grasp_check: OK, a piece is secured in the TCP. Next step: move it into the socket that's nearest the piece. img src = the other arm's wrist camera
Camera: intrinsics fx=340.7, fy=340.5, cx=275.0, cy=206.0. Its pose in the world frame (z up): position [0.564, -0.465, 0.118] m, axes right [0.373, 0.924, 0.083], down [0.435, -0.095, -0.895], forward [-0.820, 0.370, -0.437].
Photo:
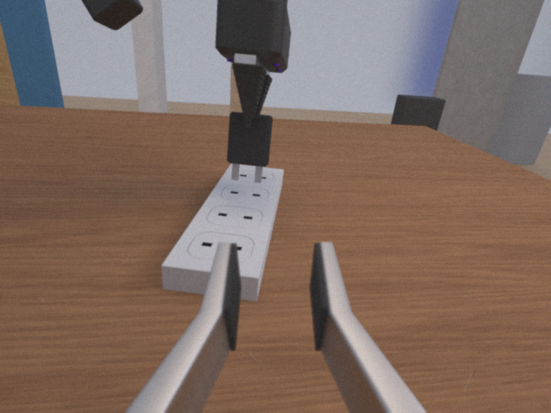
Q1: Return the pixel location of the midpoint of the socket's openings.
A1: [245, 193]

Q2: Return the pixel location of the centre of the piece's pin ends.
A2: [246, 181]

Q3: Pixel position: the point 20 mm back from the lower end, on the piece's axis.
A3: [248, 160]

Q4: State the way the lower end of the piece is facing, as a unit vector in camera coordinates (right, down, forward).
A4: [-0.10, 0.96, 0.27]

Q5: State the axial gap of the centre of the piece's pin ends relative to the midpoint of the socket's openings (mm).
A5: 16.2

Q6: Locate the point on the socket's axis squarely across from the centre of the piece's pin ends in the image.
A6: [246, 178]

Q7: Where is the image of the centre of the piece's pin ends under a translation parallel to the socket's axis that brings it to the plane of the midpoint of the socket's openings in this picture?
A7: [245, 196]

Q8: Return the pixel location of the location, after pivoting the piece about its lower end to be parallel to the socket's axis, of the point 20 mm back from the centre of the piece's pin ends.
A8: [247, 160]

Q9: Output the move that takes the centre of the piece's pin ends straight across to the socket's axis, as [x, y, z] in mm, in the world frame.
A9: [-6.3, 1.7, 0.0]

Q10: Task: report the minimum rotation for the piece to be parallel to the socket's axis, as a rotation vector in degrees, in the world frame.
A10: [5, 9, 0]

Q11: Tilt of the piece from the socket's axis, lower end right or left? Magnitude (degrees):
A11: 2° left

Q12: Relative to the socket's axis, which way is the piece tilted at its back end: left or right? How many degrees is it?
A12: 2° right

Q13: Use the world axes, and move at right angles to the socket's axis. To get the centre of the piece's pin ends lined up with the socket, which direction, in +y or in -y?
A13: +y

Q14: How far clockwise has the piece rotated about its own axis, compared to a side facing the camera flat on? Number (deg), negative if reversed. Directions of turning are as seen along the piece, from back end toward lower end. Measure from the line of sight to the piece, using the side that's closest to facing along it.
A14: 9

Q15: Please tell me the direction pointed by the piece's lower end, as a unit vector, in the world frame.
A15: [0.16, -0.08, -0.98]

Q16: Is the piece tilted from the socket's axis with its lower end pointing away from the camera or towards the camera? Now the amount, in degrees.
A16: 10° towards

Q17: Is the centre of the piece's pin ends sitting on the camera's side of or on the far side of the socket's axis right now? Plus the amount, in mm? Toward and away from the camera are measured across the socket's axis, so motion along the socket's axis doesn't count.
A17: Hard to tell from this view: somewhere between 9.0 mm to the camera's side and 1.0 mm to the far side. A closer look or another angle would help.
